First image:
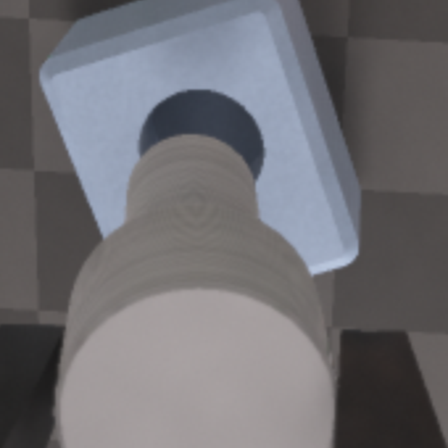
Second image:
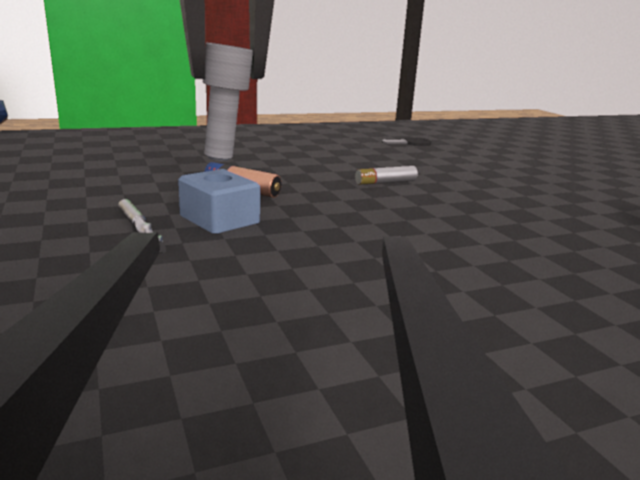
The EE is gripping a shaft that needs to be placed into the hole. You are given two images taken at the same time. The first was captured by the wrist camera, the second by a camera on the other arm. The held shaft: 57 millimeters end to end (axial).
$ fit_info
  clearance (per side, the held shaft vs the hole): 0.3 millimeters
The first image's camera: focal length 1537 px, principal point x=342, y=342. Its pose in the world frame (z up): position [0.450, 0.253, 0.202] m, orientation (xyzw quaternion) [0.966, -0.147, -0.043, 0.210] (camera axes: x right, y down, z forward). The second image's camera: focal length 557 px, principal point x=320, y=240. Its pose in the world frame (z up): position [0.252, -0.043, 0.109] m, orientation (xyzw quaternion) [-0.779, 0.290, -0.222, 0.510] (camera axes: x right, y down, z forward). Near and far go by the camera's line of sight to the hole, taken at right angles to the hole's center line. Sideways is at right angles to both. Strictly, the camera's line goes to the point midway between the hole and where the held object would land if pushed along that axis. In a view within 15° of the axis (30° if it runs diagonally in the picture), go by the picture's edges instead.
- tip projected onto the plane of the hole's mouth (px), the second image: x=218, y=178
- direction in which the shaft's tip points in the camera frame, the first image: [-0.10, -0.41, 0.91]
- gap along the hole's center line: 11.1 mm
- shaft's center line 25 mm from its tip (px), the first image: x=194, y=270
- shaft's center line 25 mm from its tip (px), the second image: x=222, y=111
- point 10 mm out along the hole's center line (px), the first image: x=192, y=177
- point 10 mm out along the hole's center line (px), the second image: x=217, y=159
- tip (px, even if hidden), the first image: x=191, y=191

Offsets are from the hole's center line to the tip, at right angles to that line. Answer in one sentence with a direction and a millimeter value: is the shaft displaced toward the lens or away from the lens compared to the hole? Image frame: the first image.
It is displaced 1.3 mm away from the lens.

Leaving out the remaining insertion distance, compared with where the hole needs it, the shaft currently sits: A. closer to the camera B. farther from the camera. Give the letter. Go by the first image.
B
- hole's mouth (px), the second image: x=217, y=178
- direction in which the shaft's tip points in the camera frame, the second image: [-0.16, 0.93, 0.32]

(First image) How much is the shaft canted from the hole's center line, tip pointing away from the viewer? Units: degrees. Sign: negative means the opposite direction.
3

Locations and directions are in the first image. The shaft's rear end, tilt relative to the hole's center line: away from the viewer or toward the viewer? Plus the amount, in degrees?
toward, 3°
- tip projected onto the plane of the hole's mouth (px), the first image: x=201, y=161
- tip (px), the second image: x=218, y=158
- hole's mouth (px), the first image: x=201, y=150

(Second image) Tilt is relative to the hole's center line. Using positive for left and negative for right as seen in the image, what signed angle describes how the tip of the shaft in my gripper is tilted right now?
7°

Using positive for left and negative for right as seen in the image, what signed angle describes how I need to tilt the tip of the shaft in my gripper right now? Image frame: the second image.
-7°
